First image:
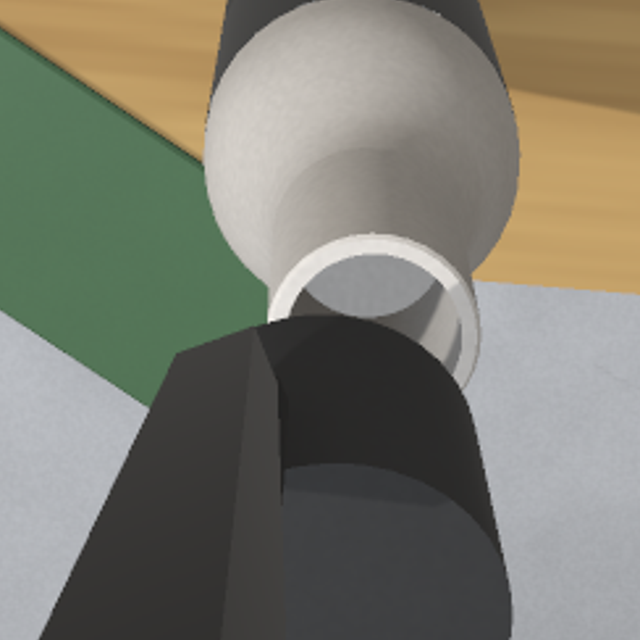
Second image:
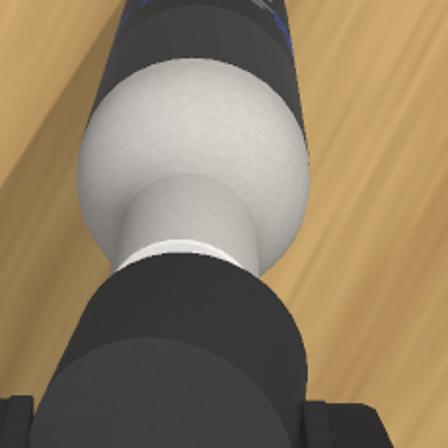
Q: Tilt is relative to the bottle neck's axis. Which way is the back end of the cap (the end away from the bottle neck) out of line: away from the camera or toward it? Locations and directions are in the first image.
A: Away from the camera

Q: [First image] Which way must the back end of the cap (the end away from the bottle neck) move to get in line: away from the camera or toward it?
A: Toward it

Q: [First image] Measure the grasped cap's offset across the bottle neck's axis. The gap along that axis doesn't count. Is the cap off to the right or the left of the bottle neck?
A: It's off to the left.

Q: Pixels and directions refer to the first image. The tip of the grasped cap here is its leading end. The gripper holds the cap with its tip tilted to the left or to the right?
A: The tip is tilted to the left.

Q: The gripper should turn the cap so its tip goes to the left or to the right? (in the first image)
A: So the tip goes to the right.

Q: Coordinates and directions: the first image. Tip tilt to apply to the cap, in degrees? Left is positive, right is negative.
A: -2°
